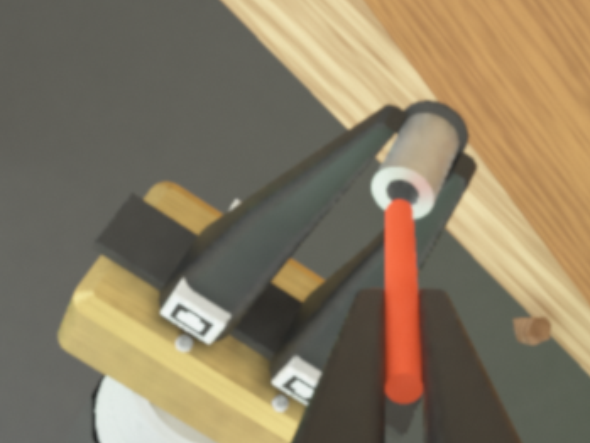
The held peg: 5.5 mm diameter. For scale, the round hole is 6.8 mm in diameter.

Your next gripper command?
Tilt the held peg's back end 12.2 degrees to the left and 18.4 degrees further from the camera, pivoting on its tip. Shift the held peg 1.1 mm to the left and 2.2 mm nearer to the camera. Then slide it straight in.

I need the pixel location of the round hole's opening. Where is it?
(402, 193)

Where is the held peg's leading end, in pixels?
(399, 212)

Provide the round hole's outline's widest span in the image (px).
34 px

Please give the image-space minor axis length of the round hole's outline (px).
25 px

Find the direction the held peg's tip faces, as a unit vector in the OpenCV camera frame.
[-0.01, -0.44, 0.90]

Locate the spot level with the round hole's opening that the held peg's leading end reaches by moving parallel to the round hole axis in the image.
(403, 203)

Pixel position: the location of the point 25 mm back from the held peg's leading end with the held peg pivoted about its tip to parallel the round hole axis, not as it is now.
(357, 297)

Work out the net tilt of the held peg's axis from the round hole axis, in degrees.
21.9 degrees
